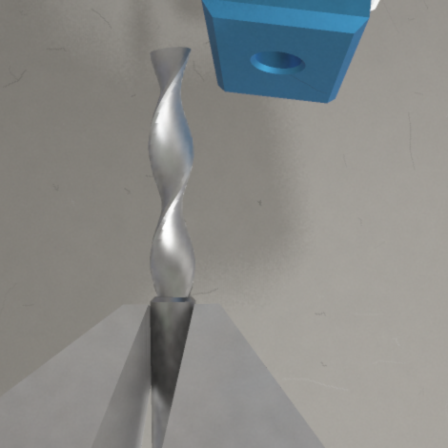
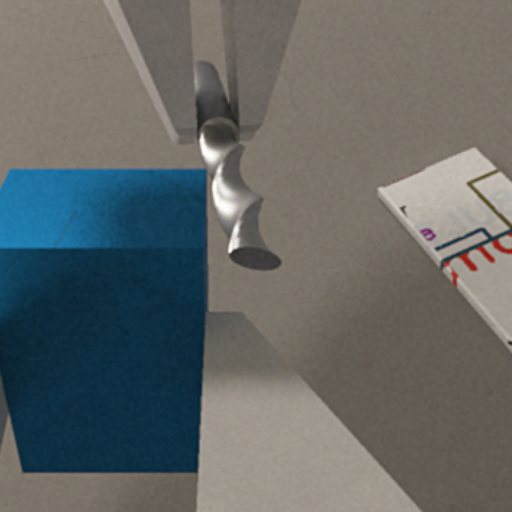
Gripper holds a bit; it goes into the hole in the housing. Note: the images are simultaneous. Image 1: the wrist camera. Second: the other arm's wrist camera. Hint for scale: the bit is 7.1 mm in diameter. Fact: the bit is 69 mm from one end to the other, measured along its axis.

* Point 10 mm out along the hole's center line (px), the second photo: x=129, y=226
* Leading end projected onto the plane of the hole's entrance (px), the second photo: x=255, y=261
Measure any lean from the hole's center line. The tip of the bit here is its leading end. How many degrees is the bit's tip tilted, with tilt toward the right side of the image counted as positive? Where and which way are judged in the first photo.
-7°
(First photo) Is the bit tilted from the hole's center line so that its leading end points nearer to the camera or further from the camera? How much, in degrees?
1 degree nearer
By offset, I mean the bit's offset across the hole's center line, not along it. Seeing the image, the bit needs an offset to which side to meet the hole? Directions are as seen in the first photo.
The right
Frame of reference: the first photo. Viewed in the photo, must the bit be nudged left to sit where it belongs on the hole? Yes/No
No
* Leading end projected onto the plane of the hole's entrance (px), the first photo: x=170, y=48
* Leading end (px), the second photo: x=255, y=258
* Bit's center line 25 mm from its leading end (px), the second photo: x=229, y=173
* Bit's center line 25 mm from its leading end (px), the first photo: x=172, y=212
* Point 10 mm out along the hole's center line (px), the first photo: x=270, y=126
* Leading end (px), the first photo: x=170, y=51
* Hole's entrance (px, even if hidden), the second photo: x=121, y=267
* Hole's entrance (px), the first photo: x=277, y=63
